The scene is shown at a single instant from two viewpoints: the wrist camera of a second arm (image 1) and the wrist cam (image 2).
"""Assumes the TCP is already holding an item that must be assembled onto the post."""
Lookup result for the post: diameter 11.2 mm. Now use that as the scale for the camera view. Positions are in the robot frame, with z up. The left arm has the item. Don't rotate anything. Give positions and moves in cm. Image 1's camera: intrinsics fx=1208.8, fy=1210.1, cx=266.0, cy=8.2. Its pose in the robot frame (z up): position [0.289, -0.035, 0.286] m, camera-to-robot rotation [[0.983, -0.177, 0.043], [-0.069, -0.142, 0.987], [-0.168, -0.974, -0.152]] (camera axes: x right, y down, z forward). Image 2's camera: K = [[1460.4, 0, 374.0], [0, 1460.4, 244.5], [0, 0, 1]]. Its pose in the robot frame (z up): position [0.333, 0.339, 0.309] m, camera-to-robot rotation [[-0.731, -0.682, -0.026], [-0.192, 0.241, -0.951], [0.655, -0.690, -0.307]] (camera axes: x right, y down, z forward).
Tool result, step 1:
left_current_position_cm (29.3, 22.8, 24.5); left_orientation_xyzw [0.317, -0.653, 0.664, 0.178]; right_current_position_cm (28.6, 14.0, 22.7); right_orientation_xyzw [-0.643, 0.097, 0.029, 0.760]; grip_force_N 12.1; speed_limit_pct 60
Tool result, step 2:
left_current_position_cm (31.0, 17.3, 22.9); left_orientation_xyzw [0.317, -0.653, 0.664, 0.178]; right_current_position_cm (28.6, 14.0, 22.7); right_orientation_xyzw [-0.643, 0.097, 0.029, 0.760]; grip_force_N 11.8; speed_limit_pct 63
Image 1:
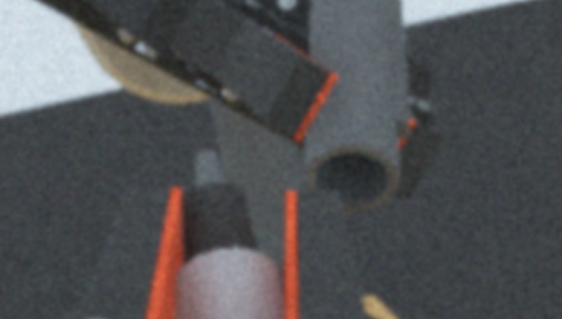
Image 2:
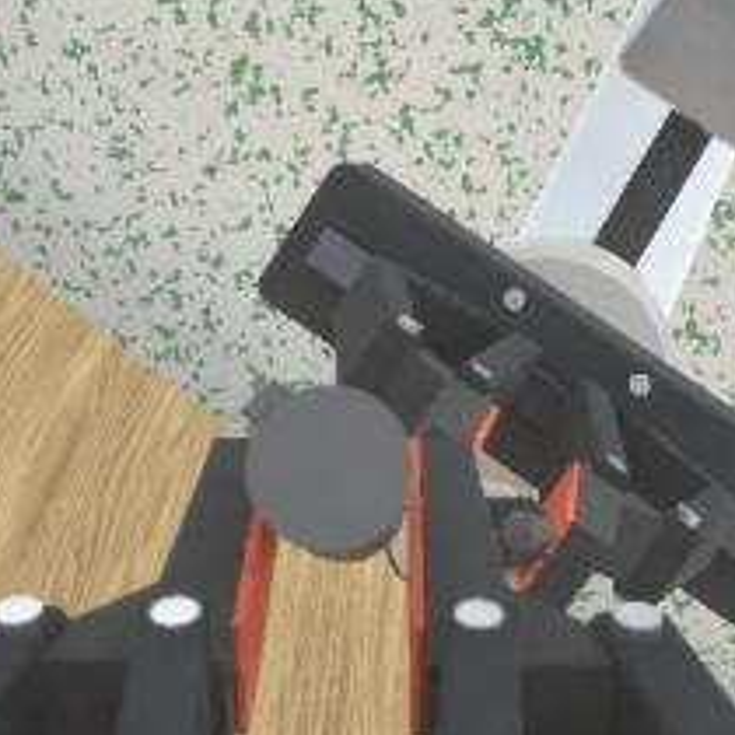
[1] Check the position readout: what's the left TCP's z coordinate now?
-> 22.9 cm
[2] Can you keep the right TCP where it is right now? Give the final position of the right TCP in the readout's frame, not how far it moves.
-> (28.6, 14.0, 22.7)
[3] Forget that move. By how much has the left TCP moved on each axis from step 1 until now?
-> (1.7, -5.5, -1.6)
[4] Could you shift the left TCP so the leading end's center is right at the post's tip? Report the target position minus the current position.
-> (-2.3, -1.1, 1.2)
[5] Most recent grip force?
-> 11.8 N
